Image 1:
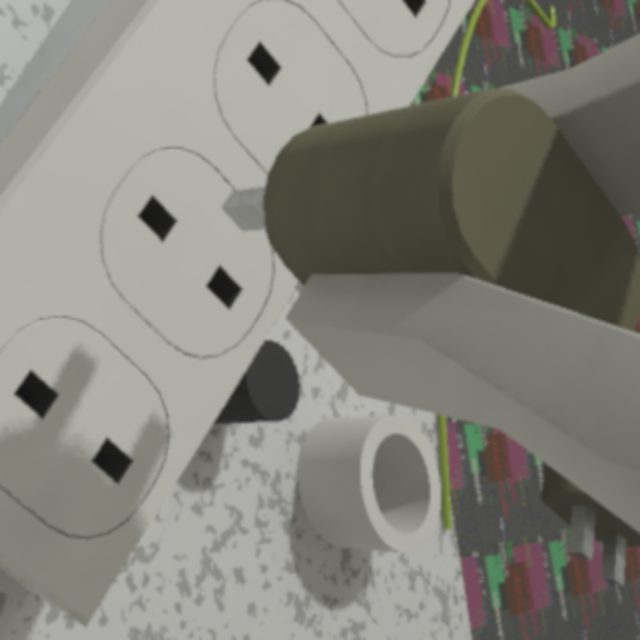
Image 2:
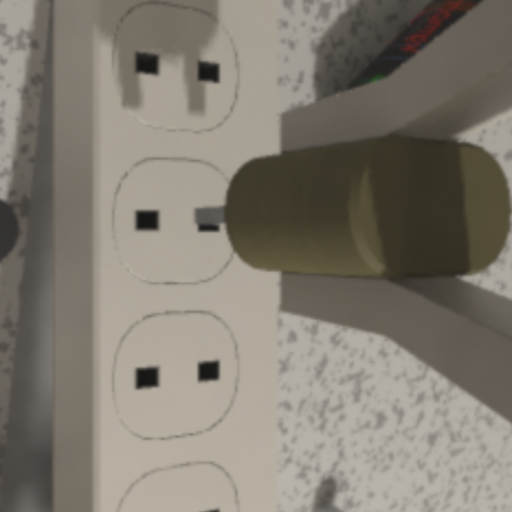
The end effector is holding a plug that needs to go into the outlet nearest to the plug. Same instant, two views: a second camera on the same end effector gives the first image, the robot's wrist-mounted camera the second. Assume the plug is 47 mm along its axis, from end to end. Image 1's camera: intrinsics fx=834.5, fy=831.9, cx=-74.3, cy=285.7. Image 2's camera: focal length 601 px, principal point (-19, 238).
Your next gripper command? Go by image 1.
It's lined up and straight, so push it straight in.
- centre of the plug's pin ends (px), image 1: (272, 251)
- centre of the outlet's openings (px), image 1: (191, 253)
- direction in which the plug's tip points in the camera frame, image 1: [-0.38, 0.00, 0.92]
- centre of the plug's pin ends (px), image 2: (237, 216)
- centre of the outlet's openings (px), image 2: (178, 221)
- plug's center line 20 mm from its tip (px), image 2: (307, 213)
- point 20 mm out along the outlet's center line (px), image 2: (232, 218)
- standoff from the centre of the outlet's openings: 21.8 mm
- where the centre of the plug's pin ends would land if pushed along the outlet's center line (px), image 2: (178, 219)
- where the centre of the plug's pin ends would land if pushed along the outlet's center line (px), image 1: (190, 255)

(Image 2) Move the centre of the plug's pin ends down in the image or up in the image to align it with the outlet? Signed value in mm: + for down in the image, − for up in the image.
0.4

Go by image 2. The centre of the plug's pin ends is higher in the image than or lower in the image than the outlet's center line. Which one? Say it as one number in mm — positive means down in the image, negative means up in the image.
-0.4
